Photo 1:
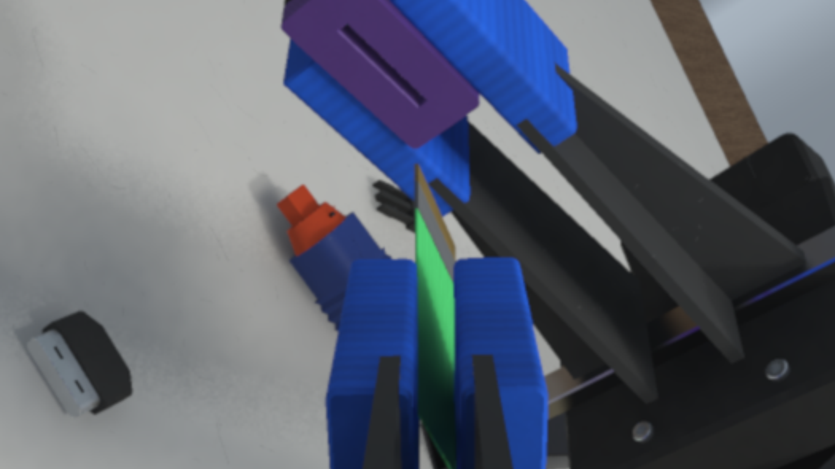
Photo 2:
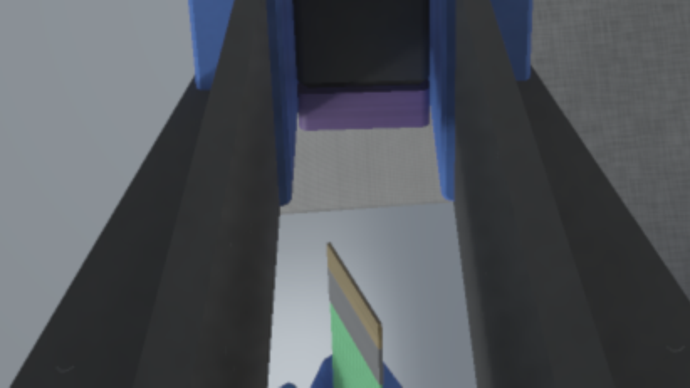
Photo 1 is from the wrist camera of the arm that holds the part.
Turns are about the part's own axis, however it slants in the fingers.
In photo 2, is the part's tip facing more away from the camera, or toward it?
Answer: Toward

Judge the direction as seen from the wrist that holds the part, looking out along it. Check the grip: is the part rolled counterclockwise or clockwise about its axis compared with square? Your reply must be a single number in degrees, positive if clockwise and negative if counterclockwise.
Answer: -18

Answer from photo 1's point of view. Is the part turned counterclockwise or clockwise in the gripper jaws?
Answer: Counterclockwise

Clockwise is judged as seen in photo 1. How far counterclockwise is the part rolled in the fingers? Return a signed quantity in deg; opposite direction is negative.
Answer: 18

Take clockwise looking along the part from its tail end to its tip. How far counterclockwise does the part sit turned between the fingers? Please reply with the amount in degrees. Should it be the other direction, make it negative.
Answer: 18
